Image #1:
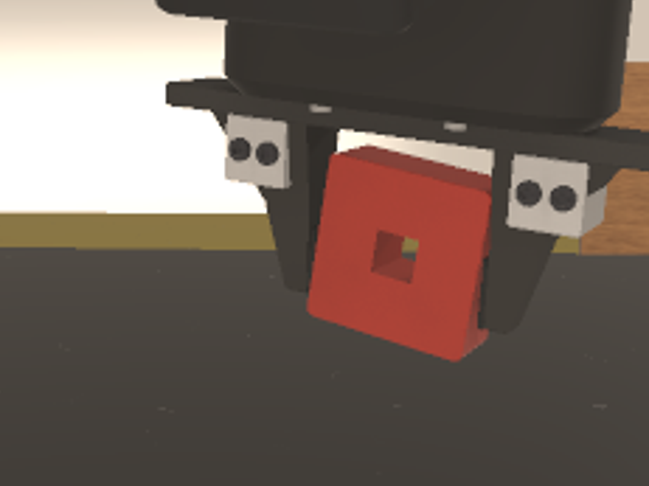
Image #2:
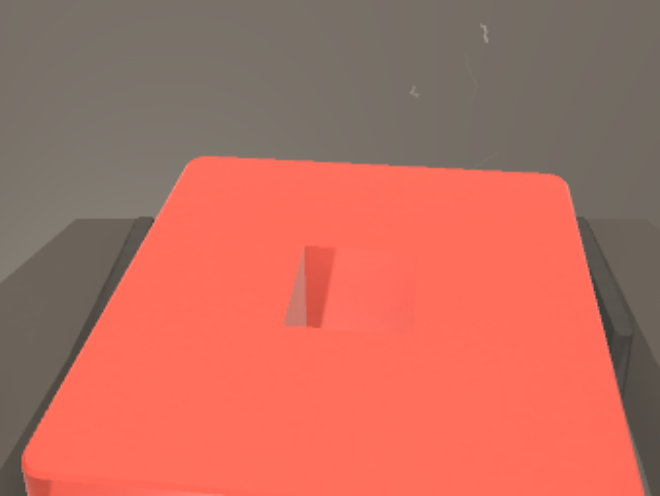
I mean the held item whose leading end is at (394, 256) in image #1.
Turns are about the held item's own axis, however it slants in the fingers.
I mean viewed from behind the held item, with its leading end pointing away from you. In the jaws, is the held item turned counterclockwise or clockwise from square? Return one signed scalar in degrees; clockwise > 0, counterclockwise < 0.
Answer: -6
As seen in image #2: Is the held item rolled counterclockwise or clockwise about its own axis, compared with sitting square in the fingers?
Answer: clockwise
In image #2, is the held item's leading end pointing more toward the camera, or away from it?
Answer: toward
